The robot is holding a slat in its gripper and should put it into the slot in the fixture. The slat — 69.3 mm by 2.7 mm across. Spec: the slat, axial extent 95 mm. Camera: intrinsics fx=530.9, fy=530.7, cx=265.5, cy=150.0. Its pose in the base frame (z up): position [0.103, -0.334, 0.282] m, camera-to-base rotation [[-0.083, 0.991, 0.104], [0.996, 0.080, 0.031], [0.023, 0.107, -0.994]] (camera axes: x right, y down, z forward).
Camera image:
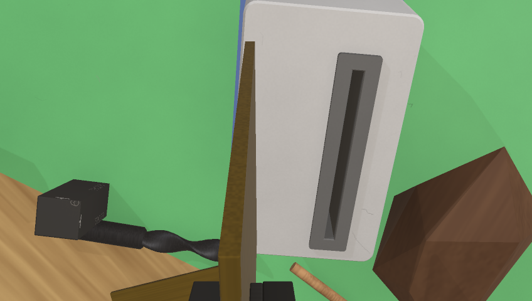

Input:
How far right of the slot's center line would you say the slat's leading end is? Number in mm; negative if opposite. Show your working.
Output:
Leading end at [251, 150], slot at [342, 162]
Gap along the axis ≈ 25.4 mm
Pushed straight in, it lands at [253, 117]
Its miss has a component of 83.5 px left
Scale that way ≈ 2.78 px/mm
Offset = 83.5 / 2.78 = 30.0 mm
Final answer: -30.0
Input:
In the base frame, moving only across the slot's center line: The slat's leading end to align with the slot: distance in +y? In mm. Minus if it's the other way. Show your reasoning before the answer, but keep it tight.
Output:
Move right ≈ 30.1 mm, along [-0.19, 0.98, 0.08]
Move away from the camera ≈ 21.7 mm, along [0.91, 0.21, -0.36]
y: 30.1 × 0.98 + 21.7 × 0.21 = 34.1 mm
Final answer: +34.1
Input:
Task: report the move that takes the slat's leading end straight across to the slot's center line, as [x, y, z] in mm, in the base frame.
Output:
[14.0, 33.9, -5.5]
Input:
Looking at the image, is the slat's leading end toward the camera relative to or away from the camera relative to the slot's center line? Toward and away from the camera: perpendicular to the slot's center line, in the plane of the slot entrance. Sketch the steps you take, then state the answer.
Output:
Leading end at [251, 150], slot at [342, 162]
Gap along the axis ≈ 25.4 mm
Pushed straight in, it lands at [253, 117]
Its miss has a component of 53.7 px toward the camera
Scale that way ≈ 2.48 px/mm
Offset = 53.7 / 2.48 = 21.7 mm
Final answer: Toward
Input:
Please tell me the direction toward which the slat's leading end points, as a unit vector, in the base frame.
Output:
[-0.36, -0.01, -0.93]
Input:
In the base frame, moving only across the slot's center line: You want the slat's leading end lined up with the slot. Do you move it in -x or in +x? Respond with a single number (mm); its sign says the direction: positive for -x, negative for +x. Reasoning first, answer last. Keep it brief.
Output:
Move right ≈ 30.1 mm, along [-0.19, 0.98, 0.08]
Move away from the camera ≈ 21.7 mm, along [0.91, 0.21, -0.36]
x: 30.1 × -0.19 + 21.7 × 0.91 = 14.0 mm
Final answer: -14.0
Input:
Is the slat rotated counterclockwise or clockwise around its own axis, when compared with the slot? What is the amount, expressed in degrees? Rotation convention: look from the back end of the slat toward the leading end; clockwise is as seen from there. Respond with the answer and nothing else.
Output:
Counterclockwise, 5°
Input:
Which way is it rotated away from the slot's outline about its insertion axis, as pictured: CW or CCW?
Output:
CCW
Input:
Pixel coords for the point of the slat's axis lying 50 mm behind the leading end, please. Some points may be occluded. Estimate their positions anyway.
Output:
[246, 251]
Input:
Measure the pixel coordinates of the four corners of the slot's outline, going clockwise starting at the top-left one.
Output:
[352, 70], [364, 71], [334, 239], [324, 238]
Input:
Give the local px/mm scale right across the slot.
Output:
2.7
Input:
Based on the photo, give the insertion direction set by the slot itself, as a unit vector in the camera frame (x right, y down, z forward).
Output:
[0.01, -0.46, 0.89]
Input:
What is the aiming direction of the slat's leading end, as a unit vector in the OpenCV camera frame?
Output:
[0.00, -0.46, 0.89]
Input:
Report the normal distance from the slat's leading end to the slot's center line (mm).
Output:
37.1 mm
